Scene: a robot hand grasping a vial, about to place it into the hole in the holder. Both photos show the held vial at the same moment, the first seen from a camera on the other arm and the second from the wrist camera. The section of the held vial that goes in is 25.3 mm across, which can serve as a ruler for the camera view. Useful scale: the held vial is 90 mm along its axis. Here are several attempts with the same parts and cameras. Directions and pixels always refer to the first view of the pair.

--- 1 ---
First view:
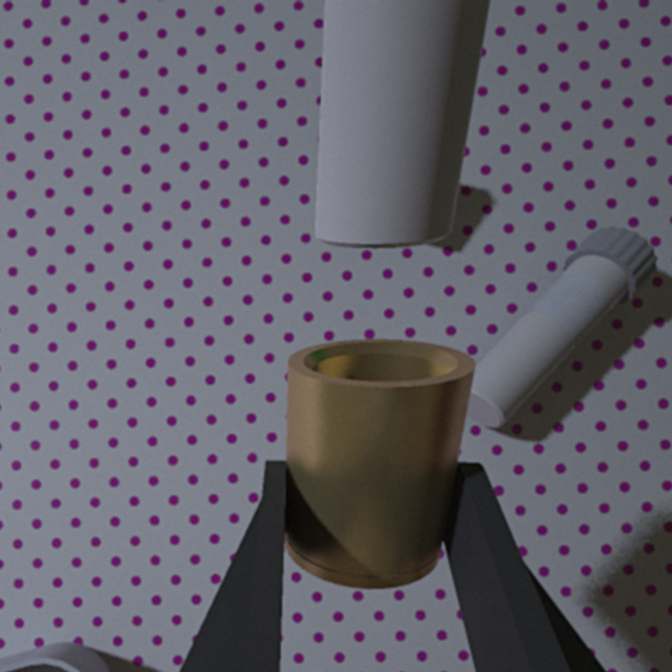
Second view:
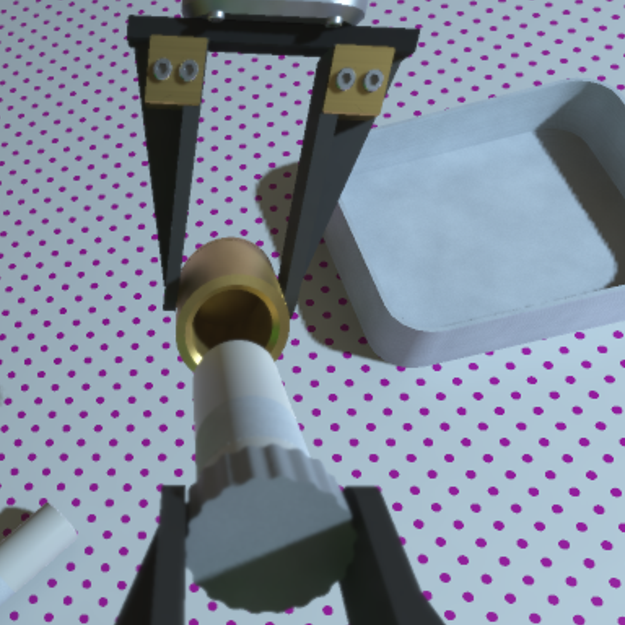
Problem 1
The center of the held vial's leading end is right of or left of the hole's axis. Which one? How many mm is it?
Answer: left, 1.7 mm
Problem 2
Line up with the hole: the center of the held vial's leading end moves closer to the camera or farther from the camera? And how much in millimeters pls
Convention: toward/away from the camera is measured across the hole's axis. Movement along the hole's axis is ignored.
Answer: closer, 6.5 mm

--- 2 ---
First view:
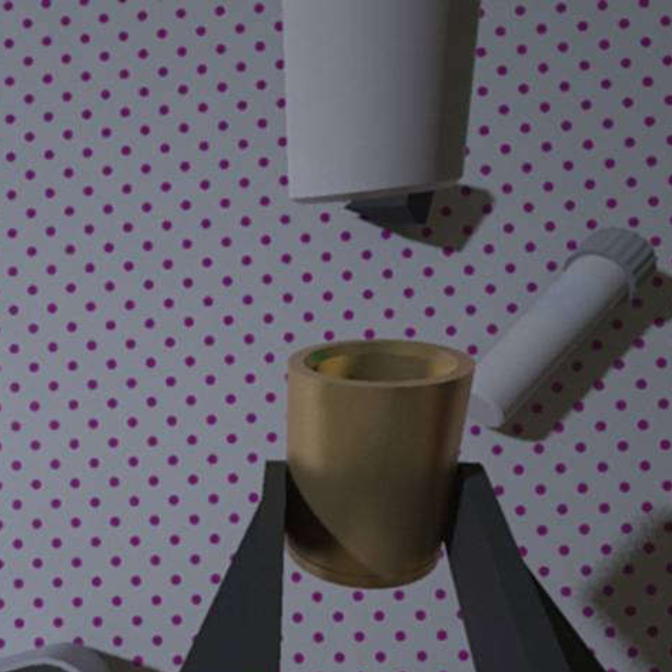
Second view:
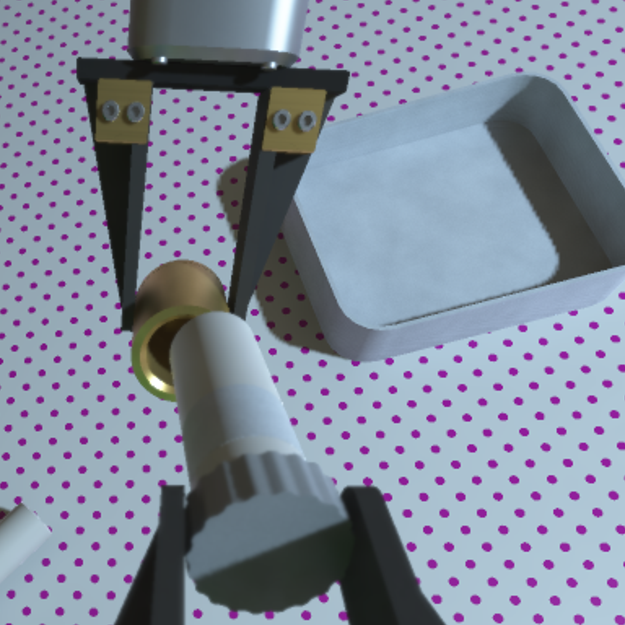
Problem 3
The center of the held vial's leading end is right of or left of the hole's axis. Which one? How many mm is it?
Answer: left, 3.4 mm
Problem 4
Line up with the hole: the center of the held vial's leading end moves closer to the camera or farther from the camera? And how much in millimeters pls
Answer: farther, 16.8 mm

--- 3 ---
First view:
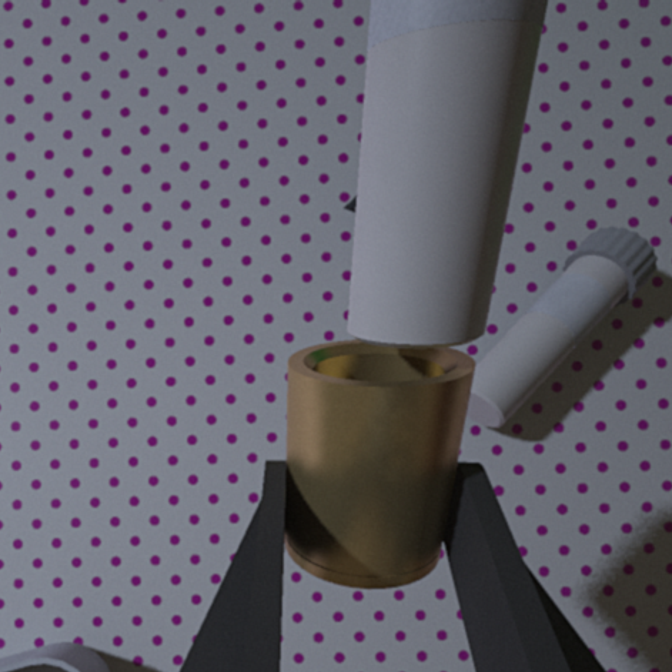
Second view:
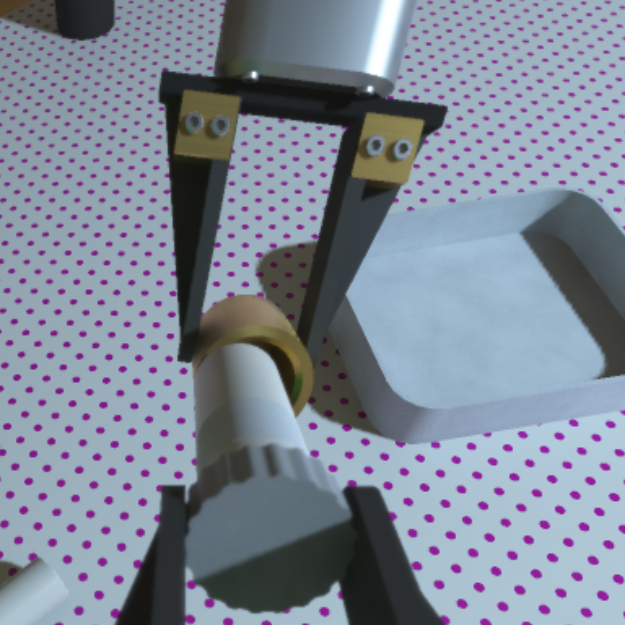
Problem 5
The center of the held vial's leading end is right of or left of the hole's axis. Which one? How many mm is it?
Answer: right, 6.2 mm
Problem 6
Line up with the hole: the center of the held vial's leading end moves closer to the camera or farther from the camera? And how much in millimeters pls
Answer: 0.0 mm

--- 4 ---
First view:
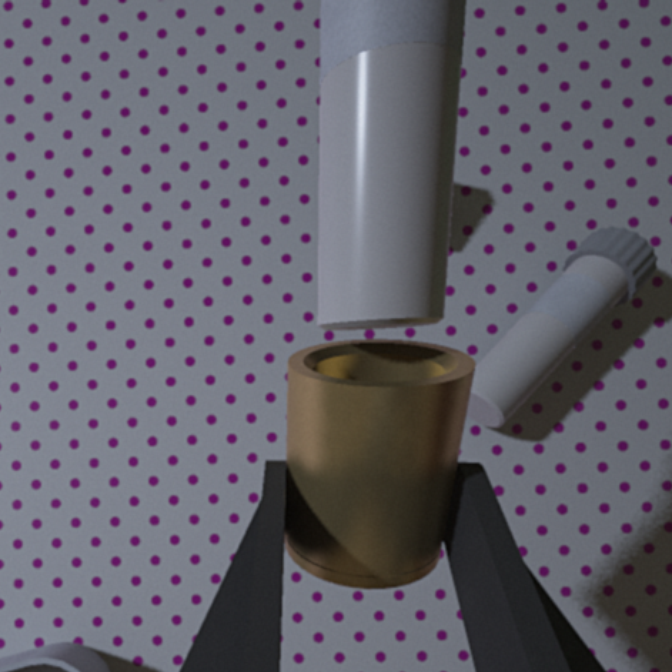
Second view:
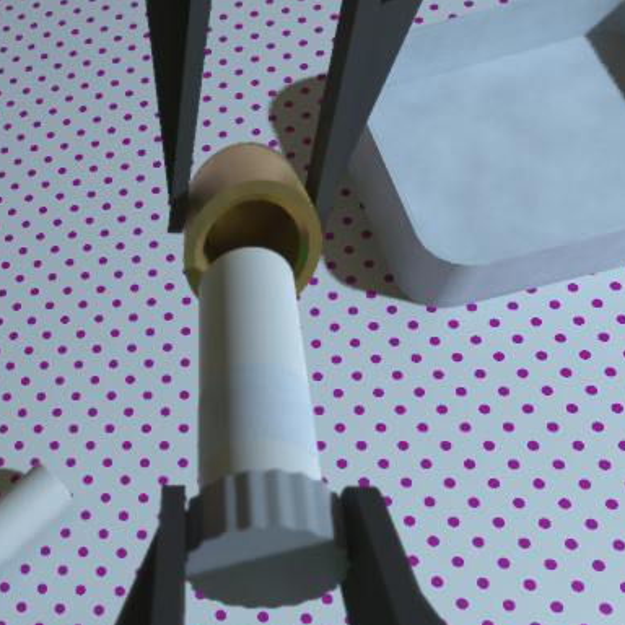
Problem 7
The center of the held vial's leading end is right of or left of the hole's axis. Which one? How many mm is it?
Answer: left, 0.5 mm
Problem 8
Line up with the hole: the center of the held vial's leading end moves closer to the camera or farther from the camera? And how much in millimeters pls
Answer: closer, 7.3 mm

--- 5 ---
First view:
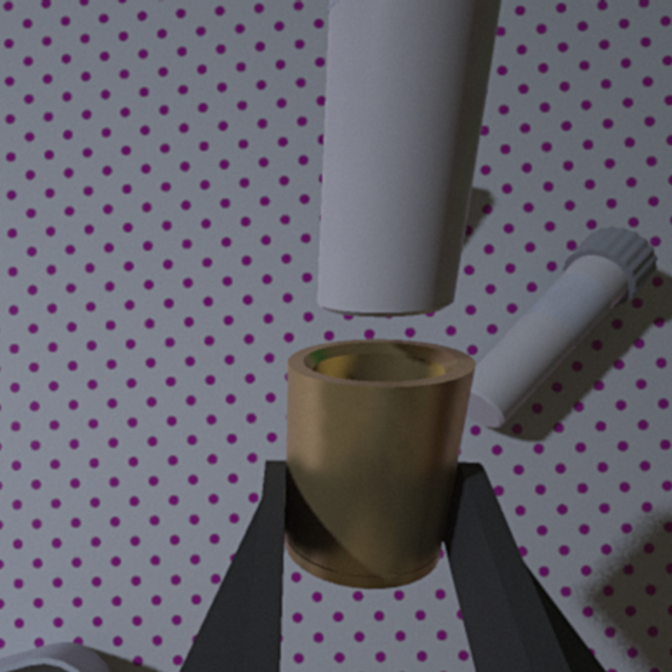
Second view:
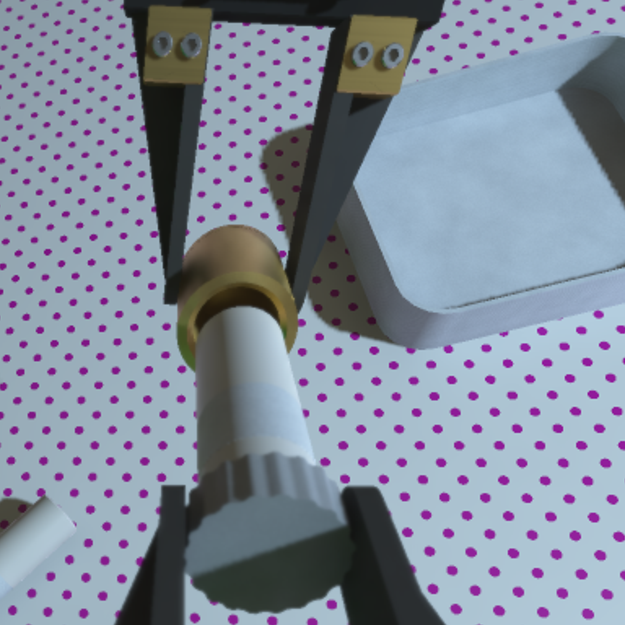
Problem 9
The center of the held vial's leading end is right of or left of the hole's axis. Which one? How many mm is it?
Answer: 0.0 mm
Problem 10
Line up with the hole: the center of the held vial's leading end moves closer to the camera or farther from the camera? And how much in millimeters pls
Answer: 0.0 mm

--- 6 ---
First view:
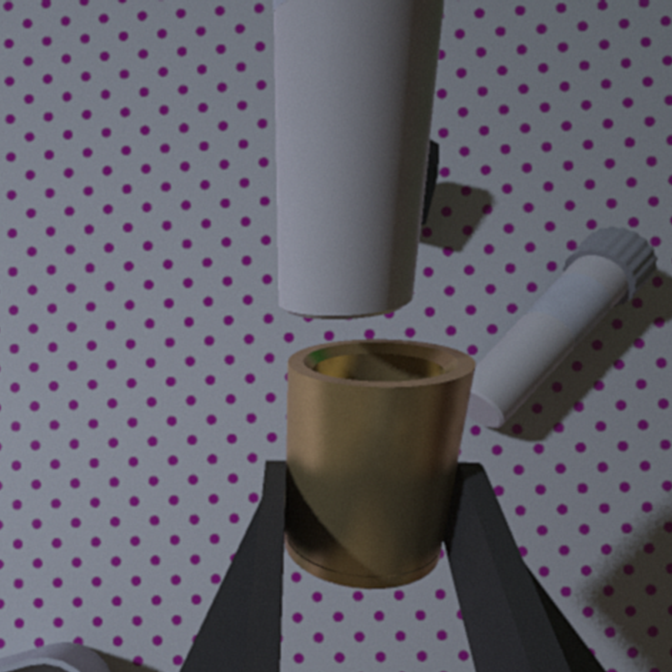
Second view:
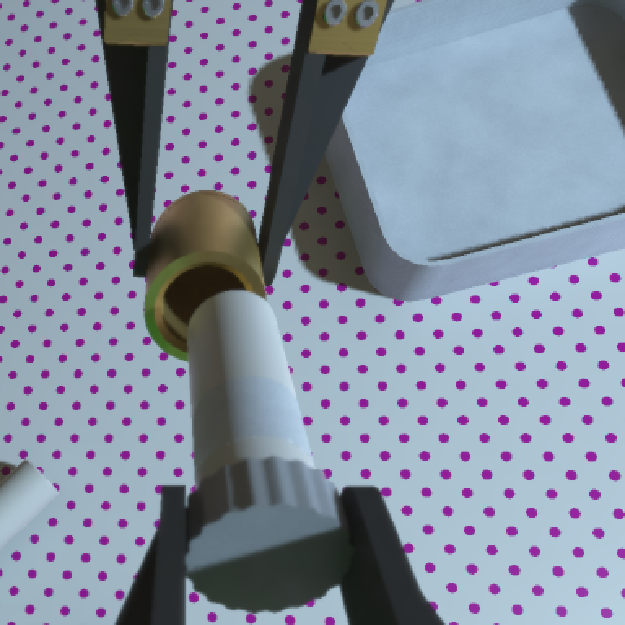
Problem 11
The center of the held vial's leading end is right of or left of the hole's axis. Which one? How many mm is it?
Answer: left, 7.4 mm
